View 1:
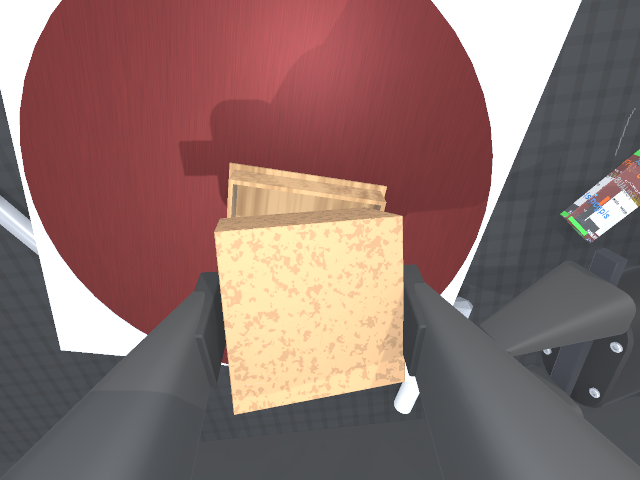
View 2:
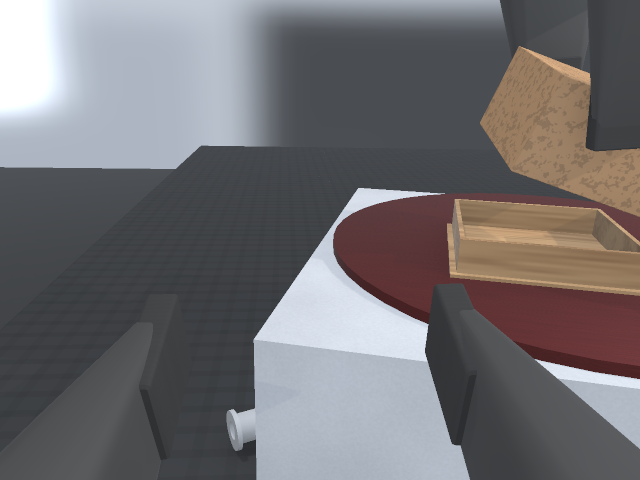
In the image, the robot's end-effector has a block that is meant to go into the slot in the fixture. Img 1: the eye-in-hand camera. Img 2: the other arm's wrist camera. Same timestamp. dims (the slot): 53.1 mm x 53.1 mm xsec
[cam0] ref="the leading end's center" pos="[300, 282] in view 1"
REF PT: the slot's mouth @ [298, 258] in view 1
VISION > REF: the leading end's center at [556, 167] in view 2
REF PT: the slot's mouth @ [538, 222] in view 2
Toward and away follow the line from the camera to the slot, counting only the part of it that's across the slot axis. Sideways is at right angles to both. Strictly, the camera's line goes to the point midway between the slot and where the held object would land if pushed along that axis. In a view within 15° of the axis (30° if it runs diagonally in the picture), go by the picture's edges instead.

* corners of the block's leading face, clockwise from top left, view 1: [219, 218], [364, 207], [368, 337], [234, 359]
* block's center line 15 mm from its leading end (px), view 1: [308, 296]
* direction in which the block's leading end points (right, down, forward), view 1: [-0.23, -0.16, 0.96]
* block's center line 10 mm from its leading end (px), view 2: [572, 140]
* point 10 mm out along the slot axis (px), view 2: [542, 194]
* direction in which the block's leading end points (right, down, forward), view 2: [-0.32, 0.81, 0.49]
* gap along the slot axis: 19.9 mm
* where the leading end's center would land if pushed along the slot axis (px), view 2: [546, 223]
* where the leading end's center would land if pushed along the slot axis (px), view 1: [301, 252]
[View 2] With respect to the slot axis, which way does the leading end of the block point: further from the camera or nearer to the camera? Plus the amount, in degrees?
4.2° further
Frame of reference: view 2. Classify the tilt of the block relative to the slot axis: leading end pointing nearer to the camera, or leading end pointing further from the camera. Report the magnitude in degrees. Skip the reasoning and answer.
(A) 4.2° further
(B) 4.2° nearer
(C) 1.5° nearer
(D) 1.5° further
A
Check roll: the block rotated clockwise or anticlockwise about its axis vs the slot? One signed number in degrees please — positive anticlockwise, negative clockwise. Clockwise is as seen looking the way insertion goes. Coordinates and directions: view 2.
10.2
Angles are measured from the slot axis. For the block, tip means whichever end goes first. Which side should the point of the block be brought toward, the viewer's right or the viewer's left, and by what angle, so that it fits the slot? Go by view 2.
The viewer's right, 21.1°
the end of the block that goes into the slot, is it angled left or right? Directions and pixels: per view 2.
left
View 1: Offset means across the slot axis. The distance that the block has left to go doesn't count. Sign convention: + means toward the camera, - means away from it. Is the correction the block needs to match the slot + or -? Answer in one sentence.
The correction is -.
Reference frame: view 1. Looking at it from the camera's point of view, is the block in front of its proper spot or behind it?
front
